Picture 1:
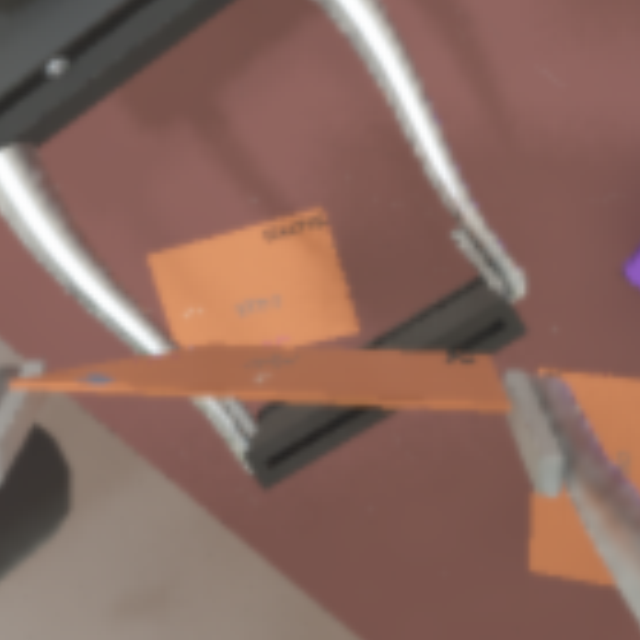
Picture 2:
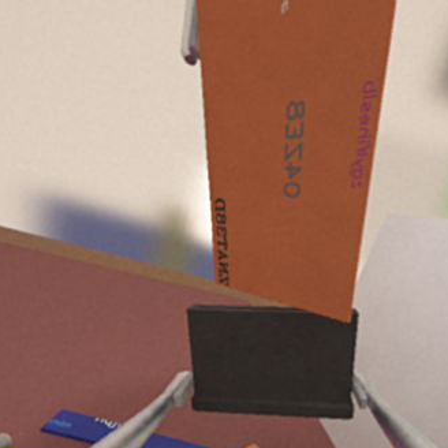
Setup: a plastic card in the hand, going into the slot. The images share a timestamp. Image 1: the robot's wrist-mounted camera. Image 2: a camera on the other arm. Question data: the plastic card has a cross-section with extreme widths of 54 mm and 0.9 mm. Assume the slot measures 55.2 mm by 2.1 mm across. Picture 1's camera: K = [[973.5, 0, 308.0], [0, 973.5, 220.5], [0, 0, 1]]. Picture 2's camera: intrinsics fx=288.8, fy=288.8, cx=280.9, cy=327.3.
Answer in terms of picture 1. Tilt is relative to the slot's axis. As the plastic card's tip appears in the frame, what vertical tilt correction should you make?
Tip tilted up
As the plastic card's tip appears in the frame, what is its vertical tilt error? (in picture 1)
Tip tilted down
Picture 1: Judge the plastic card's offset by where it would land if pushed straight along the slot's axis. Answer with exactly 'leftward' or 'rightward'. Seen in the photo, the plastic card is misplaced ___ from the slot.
leftward
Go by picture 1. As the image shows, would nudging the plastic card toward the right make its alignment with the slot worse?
No
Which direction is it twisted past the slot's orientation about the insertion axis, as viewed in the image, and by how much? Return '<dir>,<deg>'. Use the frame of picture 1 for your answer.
clockwise,32.8
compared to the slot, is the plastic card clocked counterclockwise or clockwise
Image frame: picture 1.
clockwise
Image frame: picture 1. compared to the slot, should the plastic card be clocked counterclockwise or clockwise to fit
counterclockwise
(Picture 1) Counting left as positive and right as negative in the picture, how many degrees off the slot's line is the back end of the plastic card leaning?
5.6°
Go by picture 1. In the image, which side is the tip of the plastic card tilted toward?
Right
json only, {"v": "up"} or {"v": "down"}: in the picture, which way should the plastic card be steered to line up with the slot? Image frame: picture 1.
{"v": "down"}
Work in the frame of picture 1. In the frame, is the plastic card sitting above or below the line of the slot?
Above
